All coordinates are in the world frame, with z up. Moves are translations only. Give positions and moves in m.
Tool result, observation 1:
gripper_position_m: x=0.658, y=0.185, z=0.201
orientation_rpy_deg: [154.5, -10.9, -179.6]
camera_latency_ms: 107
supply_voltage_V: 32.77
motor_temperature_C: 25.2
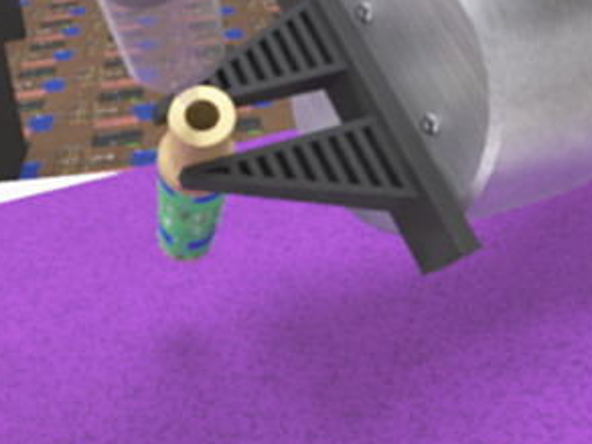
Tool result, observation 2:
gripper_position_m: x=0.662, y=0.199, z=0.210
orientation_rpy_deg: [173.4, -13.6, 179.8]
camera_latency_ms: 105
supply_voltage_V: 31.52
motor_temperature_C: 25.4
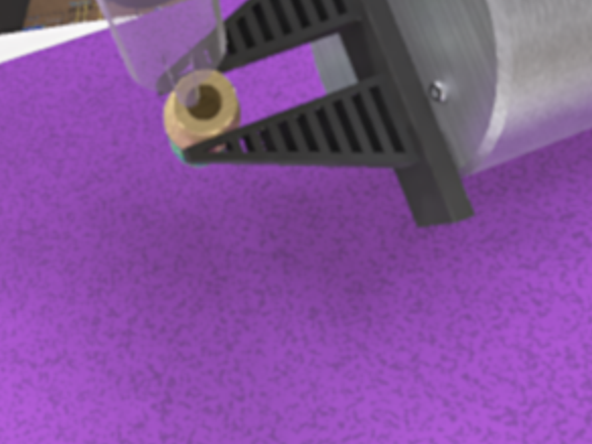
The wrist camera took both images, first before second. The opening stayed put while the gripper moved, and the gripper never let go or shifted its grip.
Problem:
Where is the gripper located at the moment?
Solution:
x=0.662, y=0.199, z=0.210

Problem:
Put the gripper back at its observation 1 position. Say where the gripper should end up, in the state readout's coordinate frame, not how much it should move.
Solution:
x=0.658, y=0.185, z=0.201

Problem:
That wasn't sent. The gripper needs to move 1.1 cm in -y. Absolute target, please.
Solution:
x=0.662, y=0.188, z=0.210
